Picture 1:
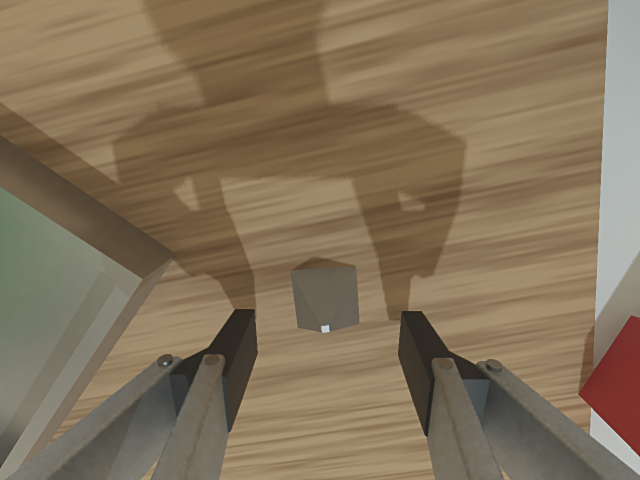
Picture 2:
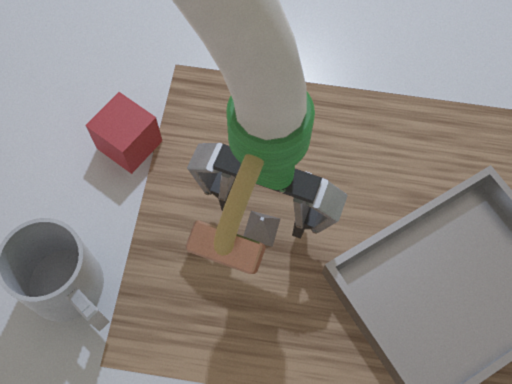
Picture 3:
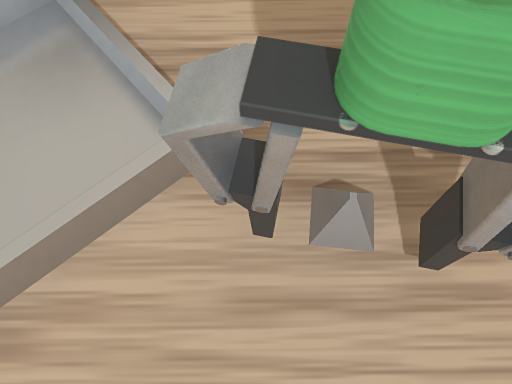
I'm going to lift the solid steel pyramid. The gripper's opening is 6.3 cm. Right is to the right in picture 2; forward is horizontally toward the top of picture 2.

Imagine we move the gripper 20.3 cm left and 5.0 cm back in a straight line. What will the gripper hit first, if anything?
The solid steel pyramid
